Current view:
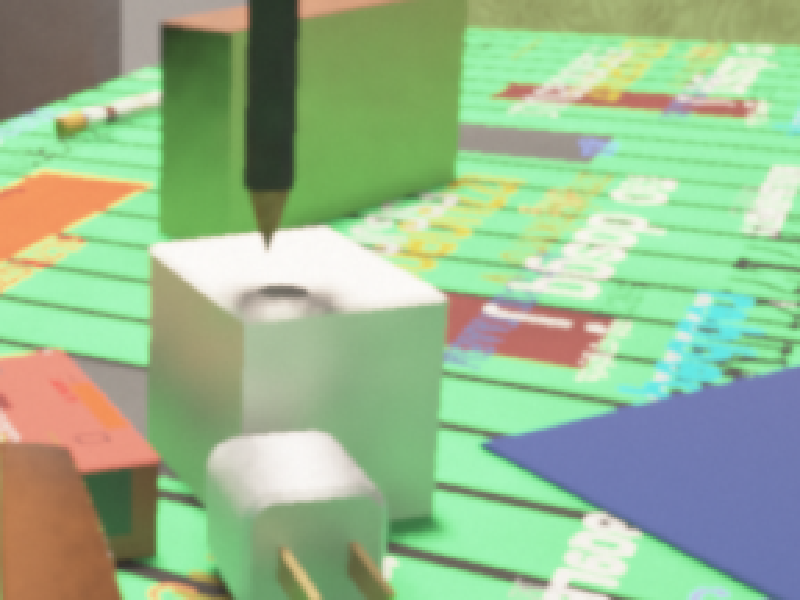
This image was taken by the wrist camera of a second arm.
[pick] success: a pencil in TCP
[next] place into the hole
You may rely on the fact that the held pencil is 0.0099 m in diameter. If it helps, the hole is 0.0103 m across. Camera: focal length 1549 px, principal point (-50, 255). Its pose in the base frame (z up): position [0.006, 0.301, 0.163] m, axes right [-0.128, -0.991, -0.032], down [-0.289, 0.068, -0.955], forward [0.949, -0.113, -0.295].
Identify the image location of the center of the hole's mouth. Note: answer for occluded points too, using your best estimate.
(283, 290)

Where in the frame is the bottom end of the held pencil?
(267, 252)

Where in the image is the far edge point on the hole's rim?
(283, 282)

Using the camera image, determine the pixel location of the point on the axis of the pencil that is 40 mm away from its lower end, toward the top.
(272, 47)

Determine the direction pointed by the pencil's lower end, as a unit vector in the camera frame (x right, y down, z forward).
[0.02, 0.98, 0.20]

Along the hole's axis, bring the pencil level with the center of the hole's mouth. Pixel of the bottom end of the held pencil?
(266, 287)

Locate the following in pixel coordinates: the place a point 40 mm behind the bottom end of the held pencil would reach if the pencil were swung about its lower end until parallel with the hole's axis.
(273, 50)

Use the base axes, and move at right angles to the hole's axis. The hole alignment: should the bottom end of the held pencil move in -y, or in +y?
-y

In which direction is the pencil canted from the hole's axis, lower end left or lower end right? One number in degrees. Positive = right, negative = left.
0

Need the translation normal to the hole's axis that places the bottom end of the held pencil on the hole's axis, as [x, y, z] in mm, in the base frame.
[-3.0, -2.5, 0.0]

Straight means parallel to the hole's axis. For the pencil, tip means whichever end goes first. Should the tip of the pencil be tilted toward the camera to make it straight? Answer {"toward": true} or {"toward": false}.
{"toward": false}

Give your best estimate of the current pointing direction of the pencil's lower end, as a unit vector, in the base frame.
[-0.10, 0.03, -0.99]

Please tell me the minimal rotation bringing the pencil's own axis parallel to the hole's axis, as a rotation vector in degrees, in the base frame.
[-2, -5, 0]

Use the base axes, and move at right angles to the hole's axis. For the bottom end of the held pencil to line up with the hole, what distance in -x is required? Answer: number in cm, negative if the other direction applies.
0.3
